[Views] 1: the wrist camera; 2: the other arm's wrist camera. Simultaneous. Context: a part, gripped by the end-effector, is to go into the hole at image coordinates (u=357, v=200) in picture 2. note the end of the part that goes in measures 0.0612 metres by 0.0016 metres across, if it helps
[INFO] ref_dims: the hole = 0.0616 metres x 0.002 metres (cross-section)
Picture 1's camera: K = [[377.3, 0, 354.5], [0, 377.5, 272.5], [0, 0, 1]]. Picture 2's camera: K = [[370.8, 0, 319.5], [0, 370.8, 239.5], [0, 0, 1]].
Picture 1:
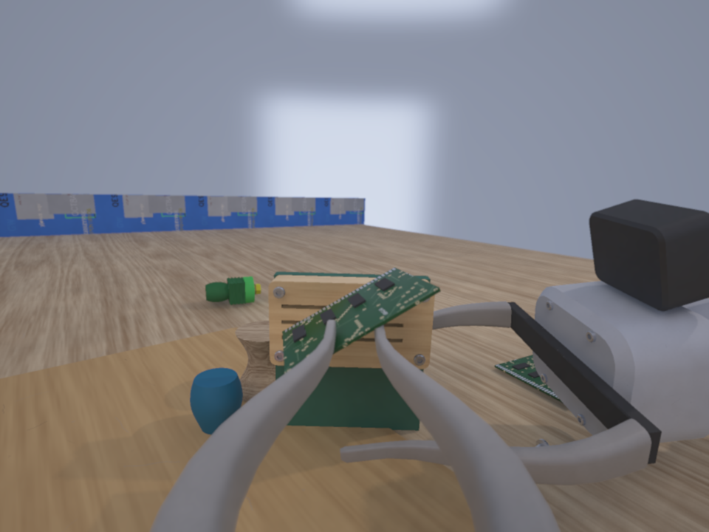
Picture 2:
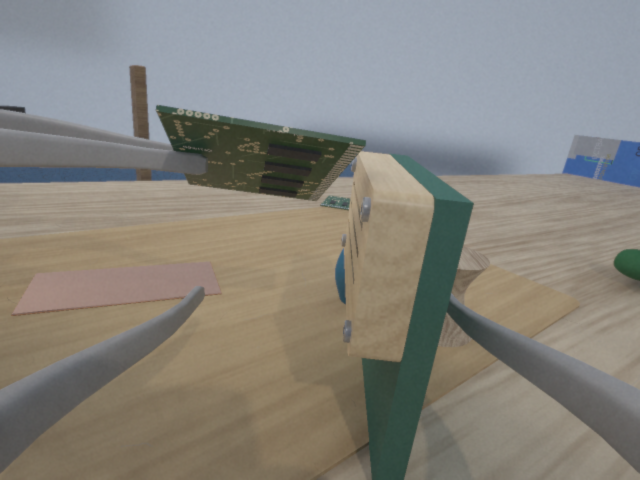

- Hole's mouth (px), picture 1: [342, 308]
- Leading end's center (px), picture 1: [340, 300]
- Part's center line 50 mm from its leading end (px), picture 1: [364, 332]
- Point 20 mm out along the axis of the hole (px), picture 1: [341, 321]
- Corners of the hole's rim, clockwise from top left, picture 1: [282, 304], [403, 307], [403, 311], [282, 308]
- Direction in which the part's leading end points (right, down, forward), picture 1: [-0.20, -0.15, 0.97]
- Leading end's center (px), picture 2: [335, 177]
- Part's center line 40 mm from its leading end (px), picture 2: [214, 160]
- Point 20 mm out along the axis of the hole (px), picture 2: [299, 193]
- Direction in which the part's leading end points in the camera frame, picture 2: [0.97, 0.11, 0.20]
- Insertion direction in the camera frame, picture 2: [0.99, 0.11, -0.01]
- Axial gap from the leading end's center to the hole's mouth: 8.0 mm
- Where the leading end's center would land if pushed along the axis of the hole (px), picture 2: [359, 180]
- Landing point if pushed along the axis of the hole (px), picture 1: [340, 295]
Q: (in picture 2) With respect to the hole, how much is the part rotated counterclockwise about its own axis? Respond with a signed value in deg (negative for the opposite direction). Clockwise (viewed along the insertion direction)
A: 29
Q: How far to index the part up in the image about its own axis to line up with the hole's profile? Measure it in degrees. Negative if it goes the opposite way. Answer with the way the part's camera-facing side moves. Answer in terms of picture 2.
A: -29
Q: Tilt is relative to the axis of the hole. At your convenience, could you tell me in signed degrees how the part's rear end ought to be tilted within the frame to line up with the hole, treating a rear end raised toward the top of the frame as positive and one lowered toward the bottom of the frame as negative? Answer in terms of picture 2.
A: -2°
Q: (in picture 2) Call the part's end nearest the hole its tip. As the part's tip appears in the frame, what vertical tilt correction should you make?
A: Tip tilted up
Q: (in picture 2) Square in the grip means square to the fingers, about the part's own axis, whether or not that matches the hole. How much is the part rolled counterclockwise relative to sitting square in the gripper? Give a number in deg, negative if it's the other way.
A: 28
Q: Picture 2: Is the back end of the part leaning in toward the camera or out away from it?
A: toward
